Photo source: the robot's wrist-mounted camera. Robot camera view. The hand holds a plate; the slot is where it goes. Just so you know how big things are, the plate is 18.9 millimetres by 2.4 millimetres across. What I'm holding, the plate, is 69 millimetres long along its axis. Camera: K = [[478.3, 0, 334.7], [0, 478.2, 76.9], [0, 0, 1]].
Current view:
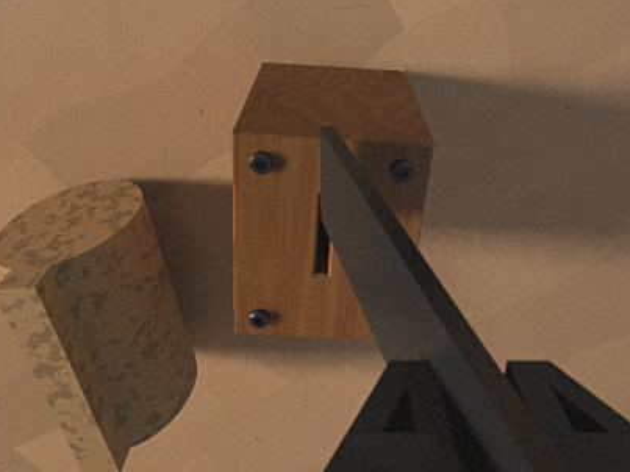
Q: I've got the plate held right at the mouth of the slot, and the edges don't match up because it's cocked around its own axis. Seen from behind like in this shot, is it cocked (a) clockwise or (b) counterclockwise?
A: b

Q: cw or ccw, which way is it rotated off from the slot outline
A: ccw

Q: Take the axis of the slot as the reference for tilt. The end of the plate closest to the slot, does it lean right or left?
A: It leans left.

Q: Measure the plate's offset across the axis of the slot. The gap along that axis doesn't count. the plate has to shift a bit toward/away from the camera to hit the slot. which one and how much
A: away, 16.1 mm

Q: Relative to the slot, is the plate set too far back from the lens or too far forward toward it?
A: Too far forward toward the lens, 16.1 mm.

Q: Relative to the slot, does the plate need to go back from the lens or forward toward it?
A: Back from the lens, 16.1 mm.
